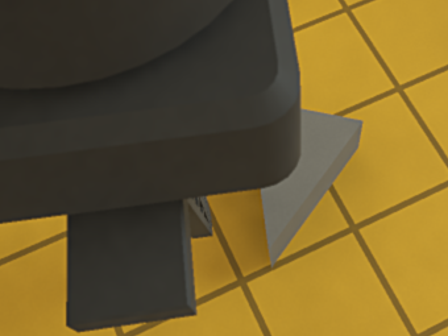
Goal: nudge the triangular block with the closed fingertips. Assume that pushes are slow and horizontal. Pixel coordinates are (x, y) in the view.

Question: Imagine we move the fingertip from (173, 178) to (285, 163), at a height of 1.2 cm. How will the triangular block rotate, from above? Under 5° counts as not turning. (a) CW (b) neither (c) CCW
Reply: b
